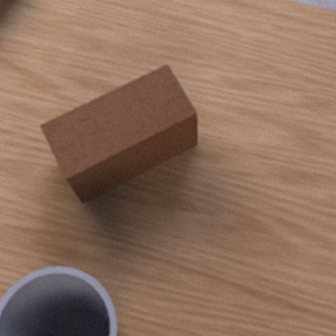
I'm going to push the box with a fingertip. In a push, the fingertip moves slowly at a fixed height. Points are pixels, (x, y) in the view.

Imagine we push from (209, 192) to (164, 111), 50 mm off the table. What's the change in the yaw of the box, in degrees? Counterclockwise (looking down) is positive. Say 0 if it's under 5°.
21
